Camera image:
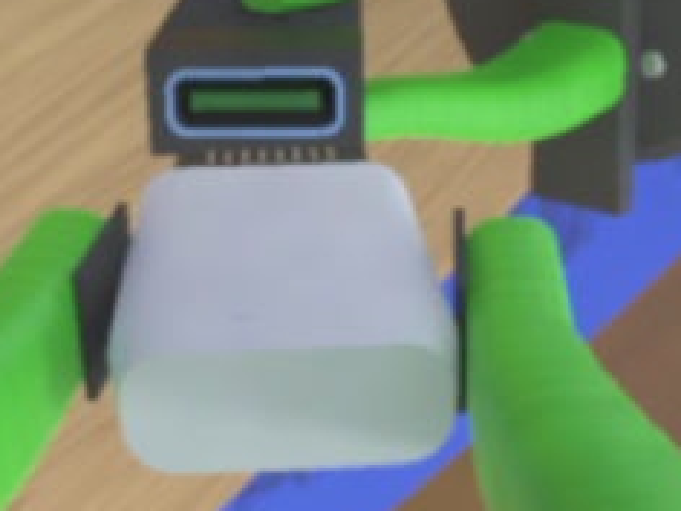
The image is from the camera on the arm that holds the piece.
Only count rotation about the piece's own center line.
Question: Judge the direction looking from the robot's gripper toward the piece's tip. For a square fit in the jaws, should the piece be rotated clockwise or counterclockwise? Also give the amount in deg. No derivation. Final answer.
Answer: 0 deg
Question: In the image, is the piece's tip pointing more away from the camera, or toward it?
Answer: away
